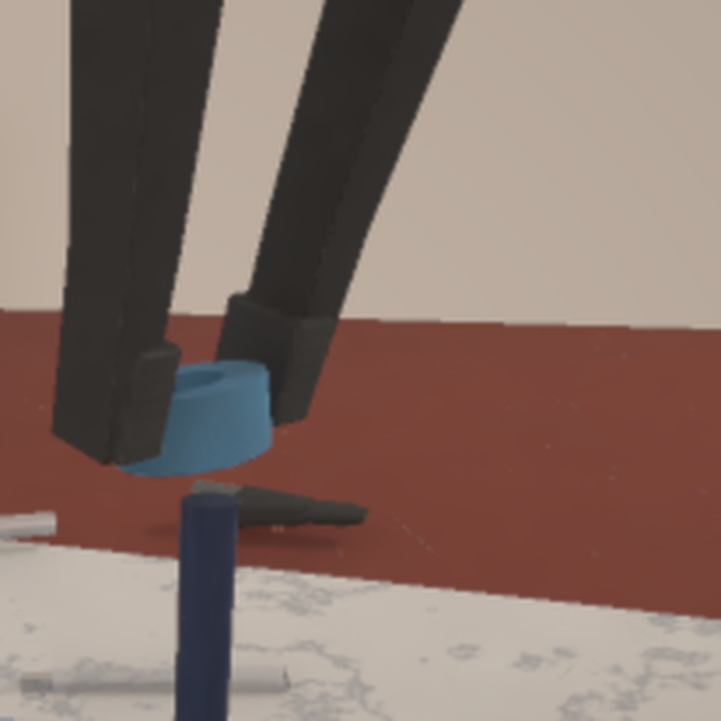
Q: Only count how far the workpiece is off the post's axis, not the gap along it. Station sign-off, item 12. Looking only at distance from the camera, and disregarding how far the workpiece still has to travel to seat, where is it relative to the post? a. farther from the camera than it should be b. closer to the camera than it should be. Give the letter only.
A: a
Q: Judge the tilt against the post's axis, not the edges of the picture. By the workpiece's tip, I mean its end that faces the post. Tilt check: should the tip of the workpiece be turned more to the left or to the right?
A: left
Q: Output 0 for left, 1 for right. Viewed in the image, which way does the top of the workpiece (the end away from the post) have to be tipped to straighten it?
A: 1
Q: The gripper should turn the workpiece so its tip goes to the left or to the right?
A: So the tip goes to the left.
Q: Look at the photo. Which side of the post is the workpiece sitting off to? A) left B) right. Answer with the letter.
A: A
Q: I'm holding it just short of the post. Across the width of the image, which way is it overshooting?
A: To the left.
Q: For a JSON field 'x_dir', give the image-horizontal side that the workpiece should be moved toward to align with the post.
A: right
